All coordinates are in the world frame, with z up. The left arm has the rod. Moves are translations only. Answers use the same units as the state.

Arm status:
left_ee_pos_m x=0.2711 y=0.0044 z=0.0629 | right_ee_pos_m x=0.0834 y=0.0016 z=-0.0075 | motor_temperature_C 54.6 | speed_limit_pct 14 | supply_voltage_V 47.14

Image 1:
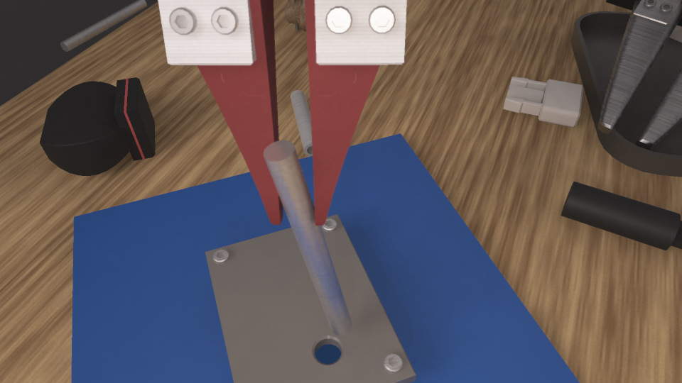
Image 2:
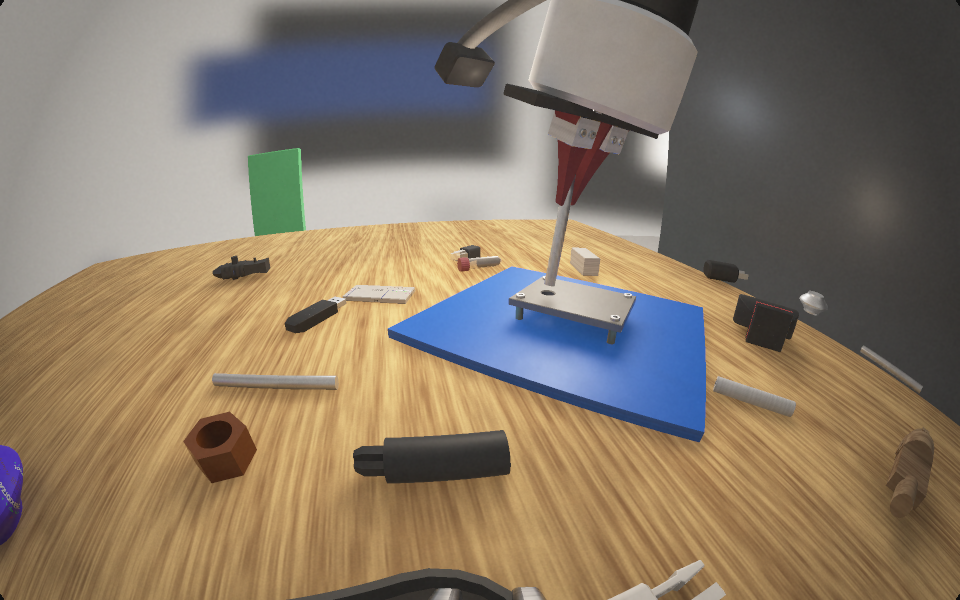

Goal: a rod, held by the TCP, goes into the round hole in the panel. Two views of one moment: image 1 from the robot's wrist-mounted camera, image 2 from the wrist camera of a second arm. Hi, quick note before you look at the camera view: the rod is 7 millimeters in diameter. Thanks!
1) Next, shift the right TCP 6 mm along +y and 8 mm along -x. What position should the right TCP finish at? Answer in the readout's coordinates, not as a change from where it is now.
x=0.0754 y=0.0076 z=-0.0075
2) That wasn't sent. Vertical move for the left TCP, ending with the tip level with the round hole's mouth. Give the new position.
x=0.2711 y=0.0044 z=0.0551
